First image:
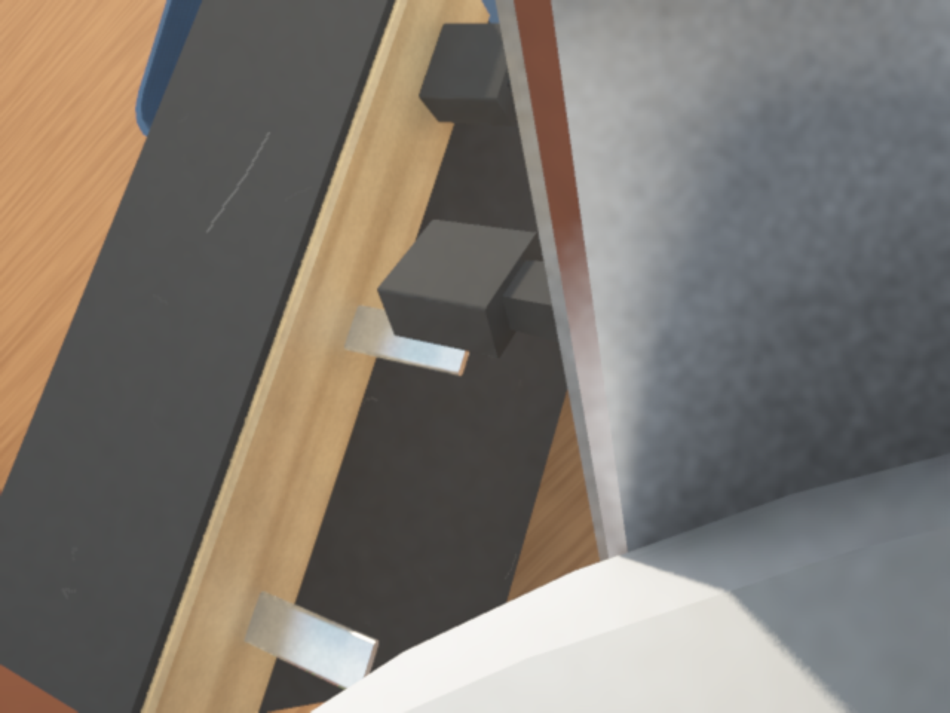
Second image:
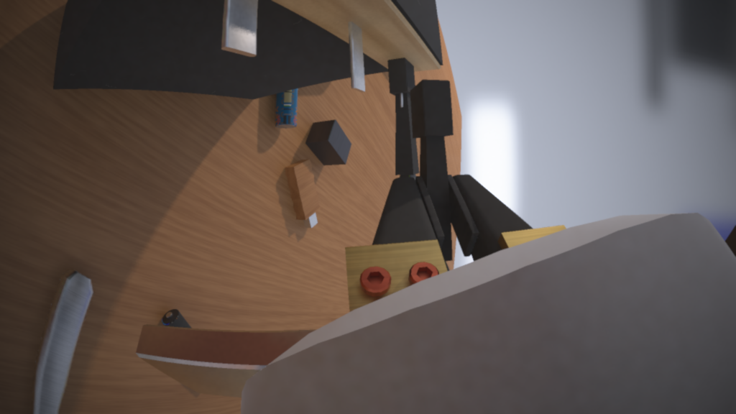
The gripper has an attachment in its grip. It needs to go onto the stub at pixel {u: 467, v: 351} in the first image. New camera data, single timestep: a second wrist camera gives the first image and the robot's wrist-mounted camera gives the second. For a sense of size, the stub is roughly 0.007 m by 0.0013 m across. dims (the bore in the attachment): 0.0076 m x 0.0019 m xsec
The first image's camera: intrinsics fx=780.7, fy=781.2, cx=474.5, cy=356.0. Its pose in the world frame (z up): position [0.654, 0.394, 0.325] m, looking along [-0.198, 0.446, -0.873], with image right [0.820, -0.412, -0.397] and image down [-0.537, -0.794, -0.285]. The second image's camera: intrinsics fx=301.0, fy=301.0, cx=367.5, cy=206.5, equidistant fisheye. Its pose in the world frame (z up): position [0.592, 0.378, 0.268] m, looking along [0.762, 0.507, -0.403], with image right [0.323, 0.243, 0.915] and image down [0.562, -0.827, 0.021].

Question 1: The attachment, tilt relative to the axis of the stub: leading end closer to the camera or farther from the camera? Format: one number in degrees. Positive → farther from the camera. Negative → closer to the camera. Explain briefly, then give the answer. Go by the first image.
Leading end at (412, 276)
10 mm back along its center line: (488, 289)
If it were straight, that would be at (488, 289)
The difference has a component of 0.0 px closer to the camera
At about 4.15 px/mm, that's 0.0 / 4.15 = 0.0 mm
Its tail end leans asin(0.0 / 10) = 0° that way
Answer: 0
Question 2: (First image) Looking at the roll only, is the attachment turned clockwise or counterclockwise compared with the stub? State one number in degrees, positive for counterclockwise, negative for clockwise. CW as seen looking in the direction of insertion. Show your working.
Across its leading end, its midline runs from (404, 251) to (421, 300)
Matched to the stub, that would run from (397, 264) to (427, 288)
So it's rolled about 29° clockwise
Answer: -29
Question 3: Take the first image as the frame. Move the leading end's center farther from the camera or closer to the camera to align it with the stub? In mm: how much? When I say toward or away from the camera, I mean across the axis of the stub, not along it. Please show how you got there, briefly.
The first image: leading end at (412, 276), stub at (467, 351)
The second image: leading end at (428, 85), stub at (358, 90)
Let g be the gap along the axis, d the offset away from the first image's camera, and s the offset downward in the first image
s ≈ -7.9 mm
In the first image it looks -7.9 mm out along the axis: 0.88 g + 0.47 d + 0.02 s = -7.9
In the second image it looks 18.2 mm across the axis (right is positive): -0.78 d - 0.63 s = 18.2
Solving: g = 0.3 mm, d = -17.0 mm
Answer: Farther, 17.0 mm
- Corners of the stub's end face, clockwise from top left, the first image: (472, 326), (476, 329), (461, 376), (457, 373)
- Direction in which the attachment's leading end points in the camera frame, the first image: [-0.87, -0.19, 0.46]
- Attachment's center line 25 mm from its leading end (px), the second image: (433, 180)
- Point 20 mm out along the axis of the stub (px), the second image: (362, 163)
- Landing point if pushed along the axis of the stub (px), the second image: (428, 84)
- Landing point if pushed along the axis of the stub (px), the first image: (411, 276)
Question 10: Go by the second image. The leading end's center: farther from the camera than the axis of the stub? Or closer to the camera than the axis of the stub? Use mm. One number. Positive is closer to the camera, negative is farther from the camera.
2.4
